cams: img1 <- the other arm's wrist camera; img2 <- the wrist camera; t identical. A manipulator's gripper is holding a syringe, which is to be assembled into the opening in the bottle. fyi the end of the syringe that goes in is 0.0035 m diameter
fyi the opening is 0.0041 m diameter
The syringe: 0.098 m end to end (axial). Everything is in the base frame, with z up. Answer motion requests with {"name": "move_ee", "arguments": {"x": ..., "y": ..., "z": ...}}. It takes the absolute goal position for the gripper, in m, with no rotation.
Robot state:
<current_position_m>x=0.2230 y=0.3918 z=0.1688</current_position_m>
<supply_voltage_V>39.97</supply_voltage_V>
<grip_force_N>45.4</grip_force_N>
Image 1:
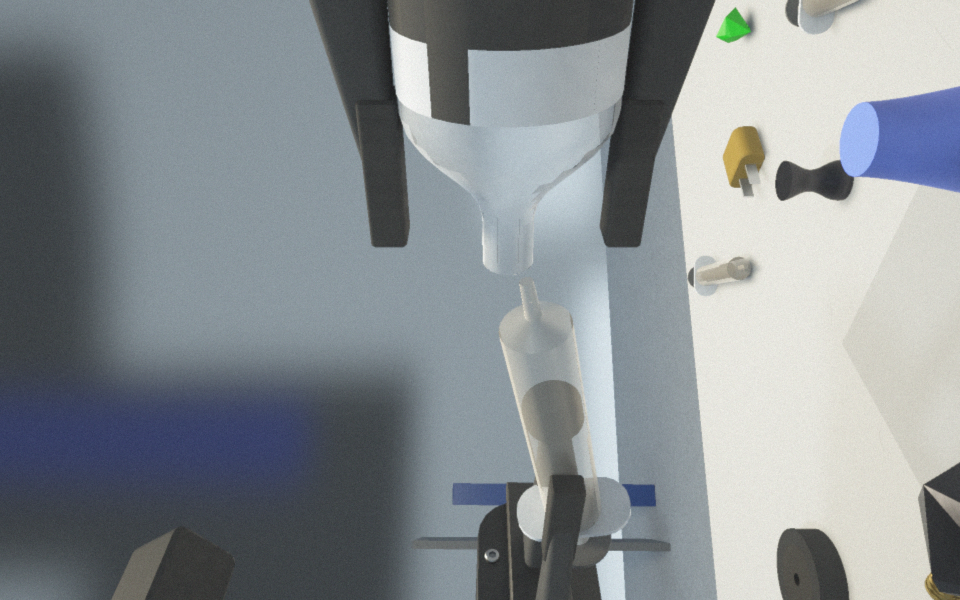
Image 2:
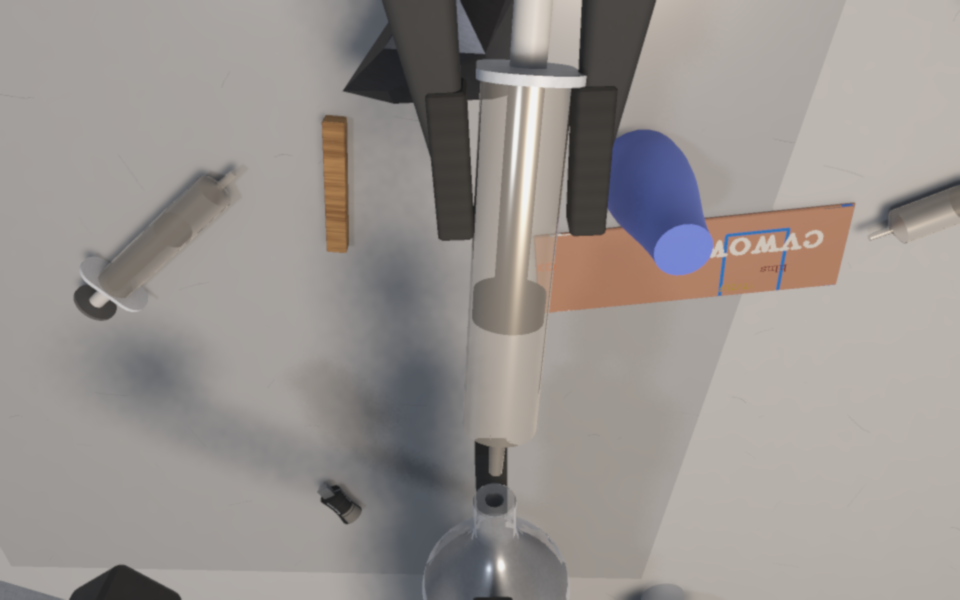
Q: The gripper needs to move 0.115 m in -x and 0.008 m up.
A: {"name": "move_ee", "arguments": {"x": 0.1080, "y": 0.3918, "z": 0.1768}}
